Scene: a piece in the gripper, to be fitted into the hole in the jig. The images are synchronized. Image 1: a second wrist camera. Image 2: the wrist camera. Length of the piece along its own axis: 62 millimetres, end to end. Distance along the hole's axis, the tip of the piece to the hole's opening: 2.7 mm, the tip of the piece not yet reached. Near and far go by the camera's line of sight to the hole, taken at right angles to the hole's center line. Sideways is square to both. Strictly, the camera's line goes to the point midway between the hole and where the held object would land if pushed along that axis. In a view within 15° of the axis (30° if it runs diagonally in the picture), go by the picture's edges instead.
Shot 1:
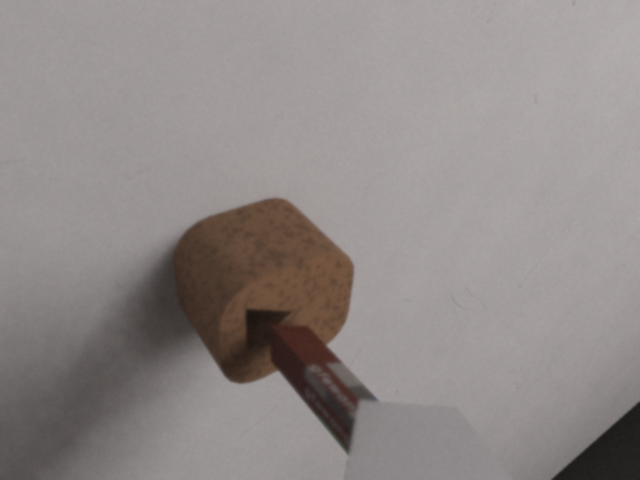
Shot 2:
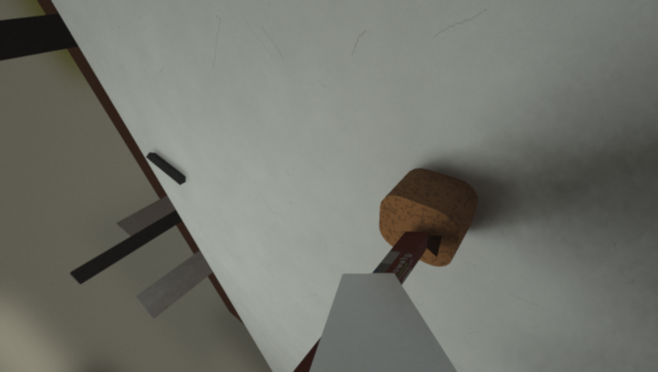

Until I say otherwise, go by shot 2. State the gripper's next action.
Swing the piece's rear end 2.2 degrees to the near side, pivoting on its leading end. Shift the piece 4 mm right and 2 mm to the far side. Then slide it straight in.
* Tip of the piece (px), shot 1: (283, 337)
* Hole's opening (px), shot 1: (261, 324)
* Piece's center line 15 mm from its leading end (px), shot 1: (327, 387)
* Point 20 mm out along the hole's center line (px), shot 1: (318, 397)
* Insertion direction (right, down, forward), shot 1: [-0.56, -0.53, 0.64]
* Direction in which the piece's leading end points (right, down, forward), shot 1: [-0.59, -0.49, 0.64]
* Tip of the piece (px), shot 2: (419, 238)
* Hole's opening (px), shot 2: (430, 242)
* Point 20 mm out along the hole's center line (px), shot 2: (406, 279)
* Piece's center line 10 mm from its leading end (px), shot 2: (407, 255)
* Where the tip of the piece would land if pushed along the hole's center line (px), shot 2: (422, 233)
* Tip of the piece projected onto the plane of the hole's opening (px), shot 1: (276, 328)
